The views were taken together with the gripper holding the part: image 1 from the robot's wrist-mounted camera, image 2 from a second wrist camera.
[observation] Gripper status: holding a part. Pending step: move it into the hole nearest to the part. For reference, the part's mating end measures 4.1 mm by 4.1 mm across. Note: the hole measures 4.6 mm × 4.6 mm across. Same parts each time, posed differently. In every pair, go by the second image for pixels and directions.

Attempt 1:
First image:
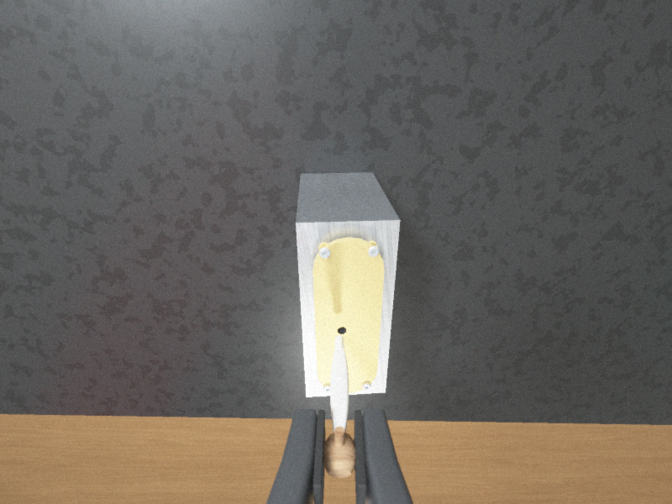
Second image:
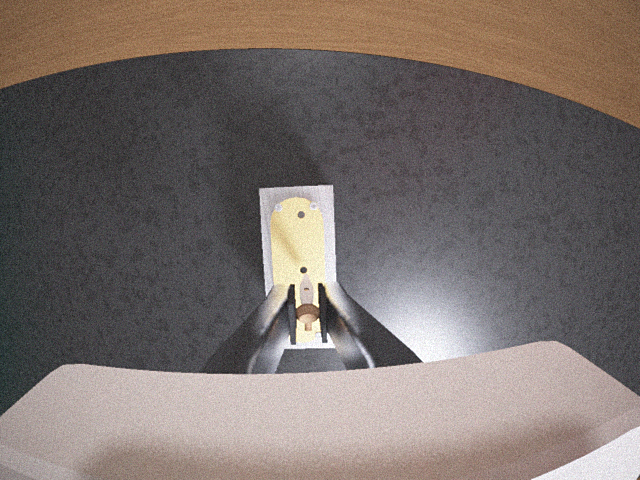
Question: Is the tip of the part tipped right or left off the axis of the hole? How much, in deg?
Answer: 4° left
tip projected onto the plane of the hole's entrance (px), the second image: (306, 273)

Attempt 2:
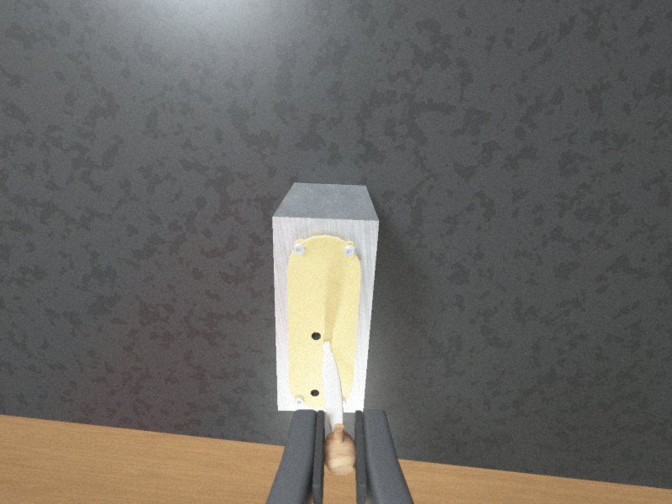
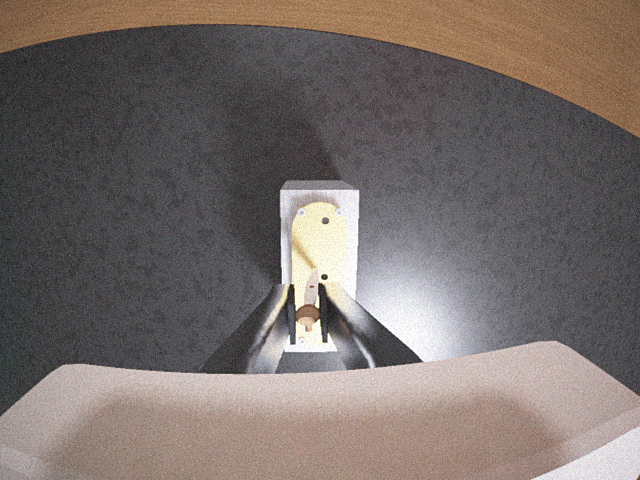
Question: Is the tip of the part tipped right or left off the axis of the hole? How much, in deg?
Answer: 6° right
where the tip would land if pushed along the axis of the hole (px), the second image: (315, 270)

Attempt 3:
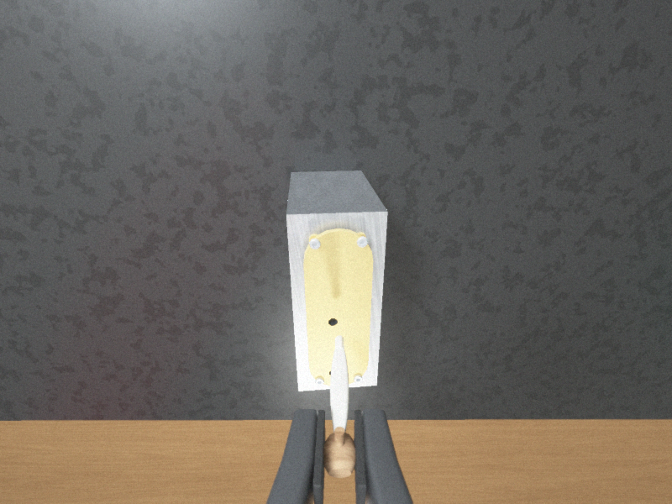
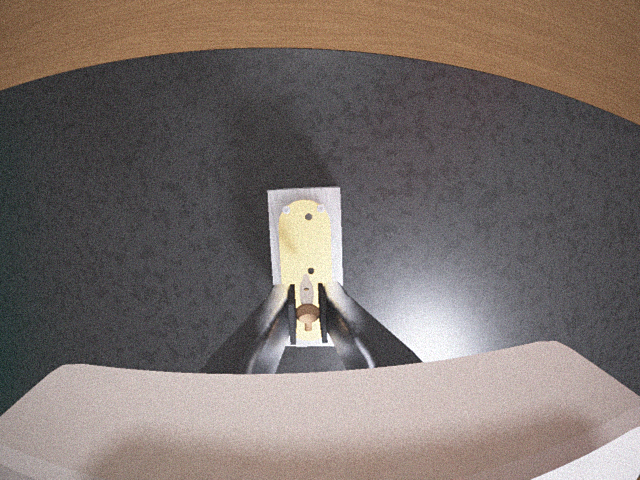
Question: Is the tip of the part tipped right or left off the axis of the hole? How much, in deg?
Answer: 5° left
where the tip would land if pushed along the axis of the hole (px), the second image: (307, 271)

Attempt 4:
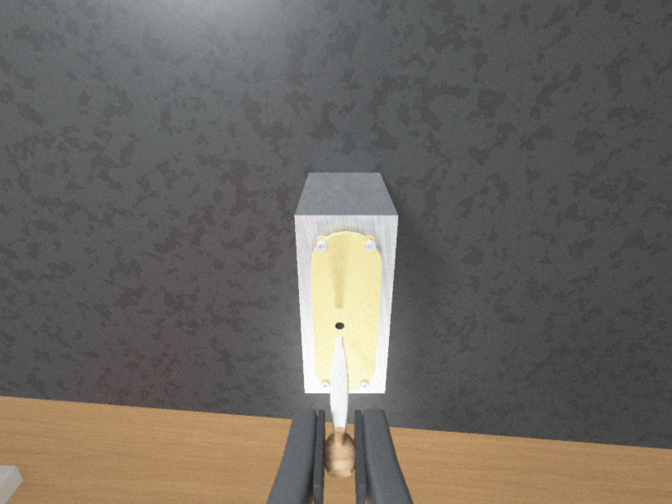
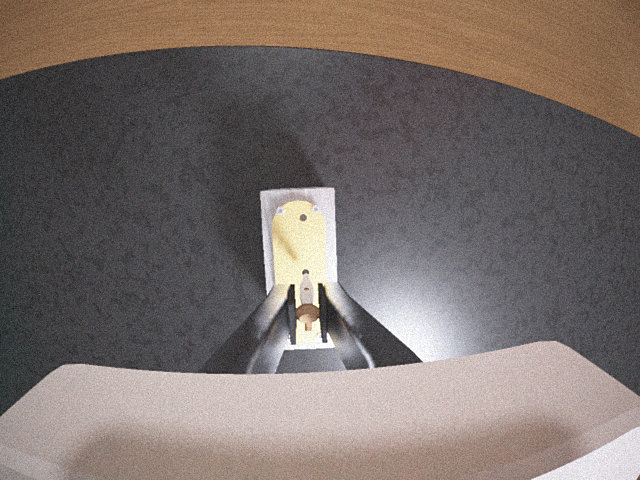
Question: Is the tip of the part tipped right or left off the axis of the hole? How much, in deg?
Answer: 0°
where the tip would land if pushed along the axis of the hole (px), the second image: (305, 272)
